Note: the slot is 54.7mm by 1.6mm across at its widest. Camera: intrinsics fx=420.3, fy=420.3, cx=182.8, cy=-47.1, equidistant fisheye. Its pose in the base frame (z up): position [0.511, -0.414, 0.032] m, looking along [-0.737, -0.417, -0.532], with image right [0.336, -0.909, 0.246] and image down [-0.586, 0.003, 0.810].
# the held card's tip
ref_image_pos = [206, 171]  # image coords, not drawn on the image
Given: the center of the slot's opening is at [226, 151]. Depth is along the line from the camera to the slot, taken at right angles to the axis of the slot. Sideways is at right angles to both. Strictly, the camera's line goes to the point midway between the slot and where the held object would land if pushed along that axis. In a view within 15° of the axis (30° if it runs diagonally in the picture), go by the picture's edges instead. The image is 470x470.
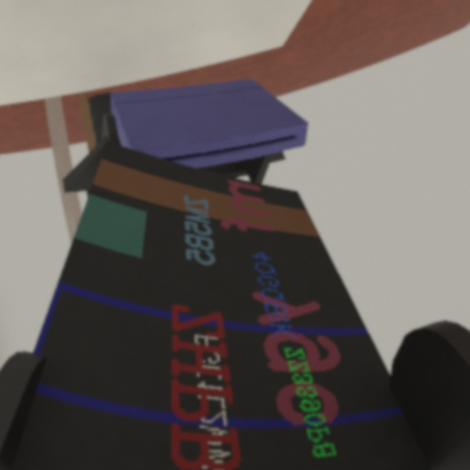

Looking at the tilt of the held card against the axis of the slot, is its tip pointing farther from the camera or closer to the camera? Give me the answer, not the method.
farther
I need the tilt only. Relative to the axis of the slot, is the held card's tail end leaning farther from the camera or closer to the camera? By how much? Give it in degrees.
closer, 12°
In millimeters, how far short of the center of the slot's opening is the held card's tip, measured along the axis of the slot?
23 mm
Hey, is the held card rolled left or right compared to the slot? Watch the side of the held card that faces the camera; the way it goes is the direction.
right
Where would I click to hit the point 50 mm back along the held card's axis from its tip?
[224, 310]
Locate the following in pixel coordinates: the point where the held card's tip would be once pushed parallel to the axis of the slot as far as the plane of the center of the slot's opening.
[181, 132]
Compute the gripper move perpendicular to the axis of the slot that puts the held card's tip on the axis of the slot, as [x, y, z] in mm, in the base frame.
[-4.6, -15.9, 8.6]
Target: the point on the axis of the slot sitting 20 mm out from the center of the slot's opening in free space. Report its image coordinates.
[252, 183]
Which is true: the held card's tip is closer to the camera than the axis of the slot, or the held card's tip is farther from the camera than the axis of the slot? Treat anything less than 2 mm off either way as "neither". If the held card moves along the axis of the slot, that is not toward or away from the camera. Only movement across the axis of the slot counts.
closer
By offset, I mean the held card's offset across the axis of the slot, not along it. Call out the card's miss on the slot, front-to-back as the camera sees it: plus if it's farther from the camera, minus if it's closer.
-17 mm
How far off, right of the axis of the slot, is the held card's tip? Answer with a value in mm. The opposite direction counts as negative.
-9
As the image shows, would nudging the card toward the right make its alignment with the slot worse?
No
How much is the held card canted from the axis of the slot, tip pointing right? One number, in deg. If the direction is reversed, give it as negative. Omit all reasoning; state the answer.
11
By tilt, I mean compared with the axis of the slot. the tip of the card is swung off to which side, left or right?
right
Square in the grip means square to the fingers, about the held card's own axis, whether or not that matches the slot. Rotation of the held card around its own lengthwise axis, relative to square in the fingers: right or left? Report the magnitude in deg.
right, 19°
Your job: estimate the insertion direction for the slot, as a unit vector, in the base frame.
[-0.75, -0.13, -0.65]
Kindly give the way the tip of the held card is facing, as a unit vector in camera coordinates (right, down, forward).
[-0.01, -0.01, 1.00]
